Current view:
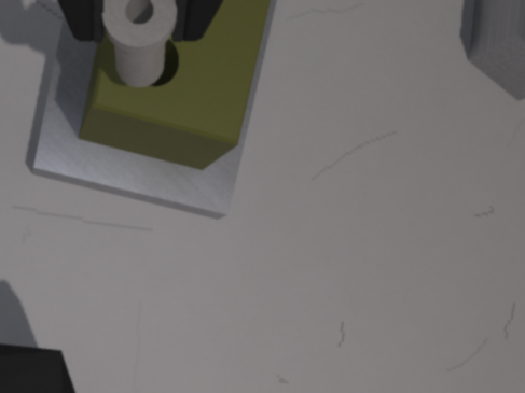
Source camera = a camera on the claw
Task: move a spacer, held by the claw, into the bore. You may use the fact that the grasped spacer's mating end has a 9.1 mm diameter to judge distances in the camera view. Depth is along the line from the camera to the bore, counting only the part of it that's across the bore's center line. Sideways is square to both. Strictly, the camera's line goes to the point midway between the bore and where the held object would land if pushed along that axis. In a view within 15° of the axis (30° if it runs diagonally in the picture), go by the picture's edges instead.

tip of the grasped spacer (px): [140, 63]
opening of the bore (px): [154, 60]
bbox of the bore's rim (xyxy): [129, 33, 179, 86]
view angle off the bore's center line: 23°
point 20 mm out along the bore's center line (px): [179, 16]
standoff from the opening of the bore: 7 mm
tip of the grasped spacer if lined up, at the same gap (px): [162, 46]
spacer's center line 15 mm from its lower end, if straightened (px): [157, 31]
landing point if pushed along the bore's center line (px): [133, 76]
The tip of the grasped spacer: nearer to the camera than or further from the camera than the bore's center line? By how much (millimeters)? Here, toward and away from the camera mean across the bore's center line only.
nearer, 5 mm
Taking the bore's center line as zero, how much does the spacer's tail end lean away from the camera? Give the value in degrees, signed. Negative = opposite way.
2
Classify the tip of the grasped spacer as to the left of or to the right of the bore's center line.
left
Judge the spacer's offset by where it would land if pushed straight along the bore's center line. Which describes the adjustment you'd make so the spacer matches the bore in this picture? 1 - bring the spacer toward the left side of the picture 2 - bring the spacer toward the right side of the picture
2
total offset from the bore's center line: 5 mm
